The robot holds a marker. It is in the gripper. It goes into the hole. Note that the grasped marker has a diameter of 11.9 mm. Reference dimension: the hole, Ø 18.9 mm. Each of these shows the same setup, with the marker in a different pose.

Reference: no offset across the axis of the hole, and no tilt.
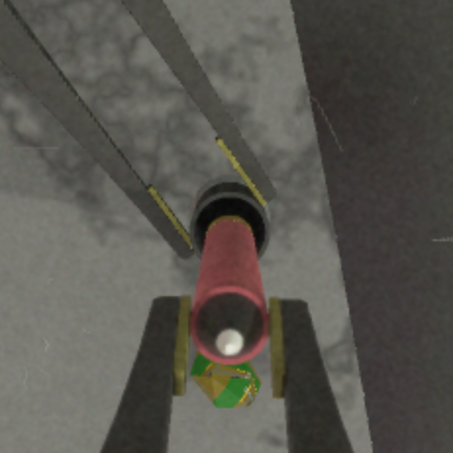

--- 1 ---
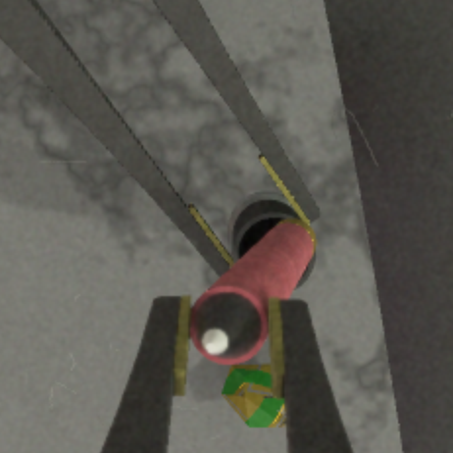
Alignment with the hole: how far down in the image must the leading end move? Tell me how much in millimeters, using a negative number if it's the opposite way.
4.0
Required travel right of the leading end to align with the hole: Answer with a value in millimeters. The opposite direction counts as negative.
-4.4
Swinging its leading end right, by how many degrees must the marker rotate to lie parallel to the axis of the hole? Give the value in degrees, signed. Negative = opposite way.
-9
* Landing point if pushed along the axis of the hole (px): [291, 238]

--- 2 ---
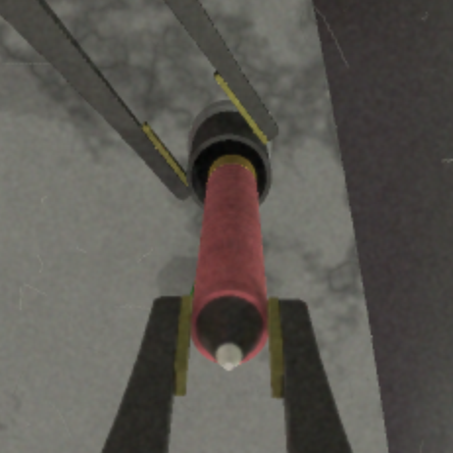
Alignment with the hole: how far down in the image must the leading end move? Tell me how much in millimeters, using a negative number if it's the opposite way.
0.0
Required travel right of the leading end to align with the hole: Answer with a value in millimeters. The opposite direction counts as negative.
-0.7
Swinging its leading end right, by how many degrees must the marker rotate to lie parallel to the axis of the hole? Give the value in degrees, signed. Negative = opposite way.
0
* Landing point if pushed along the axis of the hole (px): [231, 176]

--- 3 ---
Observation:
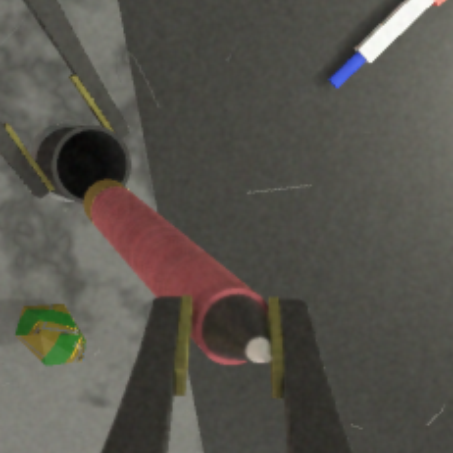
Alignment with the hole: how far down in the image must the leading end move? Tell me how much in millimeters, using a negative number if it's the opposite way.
-8.9
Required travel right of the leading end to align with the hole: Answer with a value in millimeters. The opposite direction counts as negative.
-0.3
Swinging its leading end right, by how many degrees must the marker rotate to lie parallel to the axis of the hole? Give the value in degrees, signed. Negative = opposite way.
0
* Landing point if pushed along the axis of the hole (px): [93, 198]

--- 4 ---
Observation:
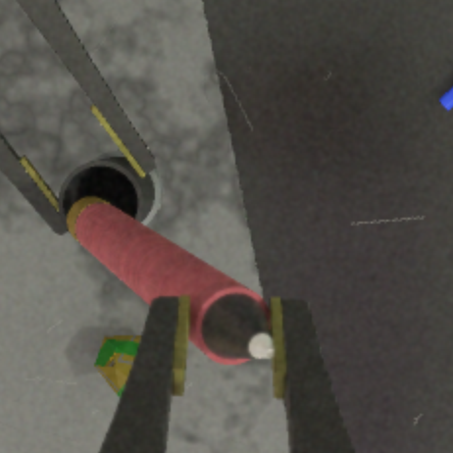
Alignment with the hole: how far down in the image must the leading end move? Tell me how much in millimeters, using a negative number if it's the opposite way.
-3.9
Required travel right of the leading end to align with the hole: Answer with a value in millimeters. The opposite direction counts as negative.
2.4
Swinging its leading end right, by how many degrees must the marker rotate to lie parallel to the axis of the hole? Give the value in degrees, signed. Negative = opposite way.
19
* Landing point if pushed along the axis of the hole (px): [90, 219]

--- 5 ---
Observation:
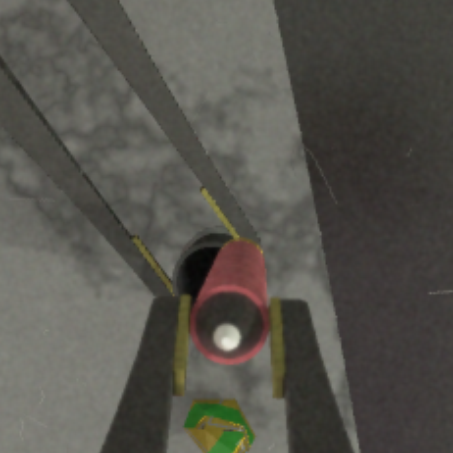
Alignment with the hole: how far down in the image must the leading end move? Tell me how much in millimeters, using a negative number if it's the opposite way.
6.7
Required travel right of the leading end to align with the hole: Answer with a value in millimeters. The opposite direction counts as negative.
-7.7
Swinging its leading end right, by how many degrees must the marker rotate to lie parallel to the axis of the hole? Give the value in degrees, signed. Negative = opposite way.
0
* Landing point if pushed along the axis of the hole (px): [241, 257]

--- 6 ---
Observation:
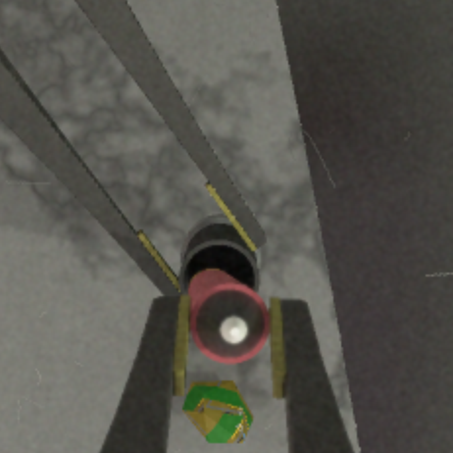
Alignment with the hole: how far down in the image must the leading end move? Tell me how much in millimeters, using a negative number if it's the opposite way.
-1.0
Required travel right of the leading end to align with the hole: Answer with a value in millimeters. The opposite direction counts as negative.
1.8
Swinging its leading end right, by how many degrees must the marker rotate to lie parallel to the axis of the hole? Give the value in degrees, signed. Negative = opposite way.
2
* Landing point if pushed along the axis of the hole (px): [212, 283]

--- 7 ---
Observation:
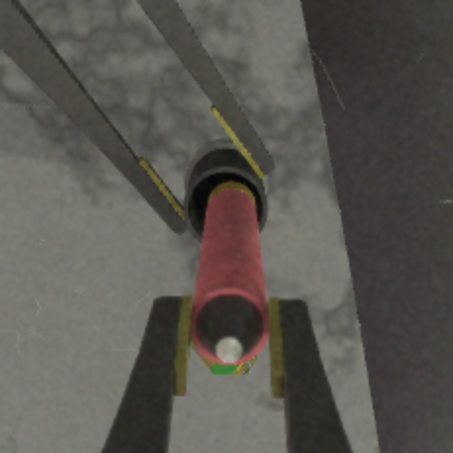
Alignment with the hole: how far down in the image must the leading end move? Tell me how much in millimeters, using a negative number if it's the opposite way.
1.2
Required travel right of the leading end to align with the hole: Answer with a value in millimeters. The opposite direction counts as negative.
-1.5
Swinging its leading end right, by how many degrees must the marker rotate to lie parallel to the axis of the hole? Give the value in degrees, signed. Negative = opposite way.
0
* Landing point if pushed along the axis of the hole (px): [231, 204]
